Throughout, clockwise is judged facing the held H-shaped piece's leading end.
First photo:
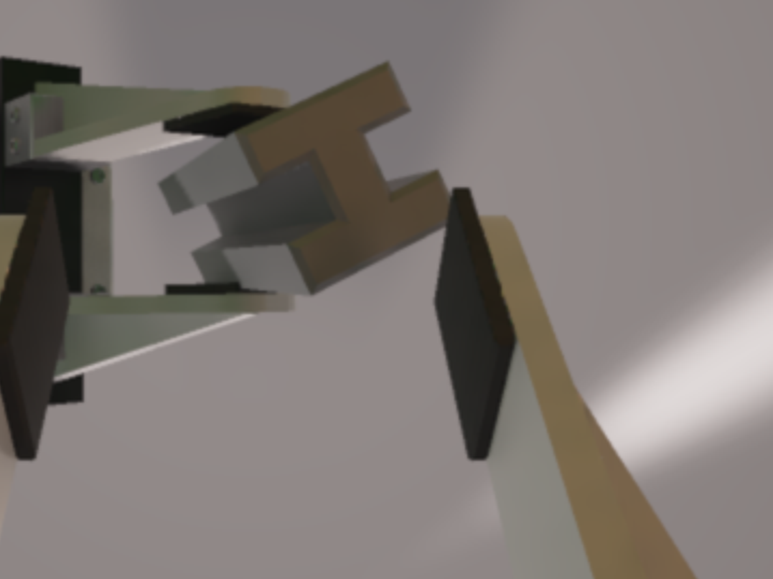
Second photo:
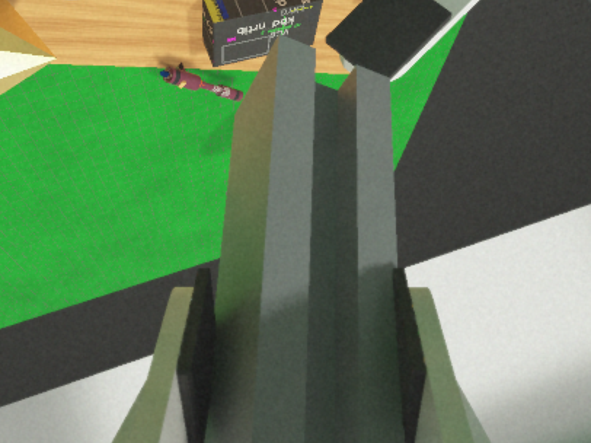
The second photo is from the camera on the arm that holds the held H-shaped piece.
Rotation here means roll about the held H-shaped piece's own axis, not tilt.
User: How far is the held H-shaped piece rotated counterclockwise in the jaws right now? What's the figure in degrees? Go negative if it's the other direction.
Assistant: 25
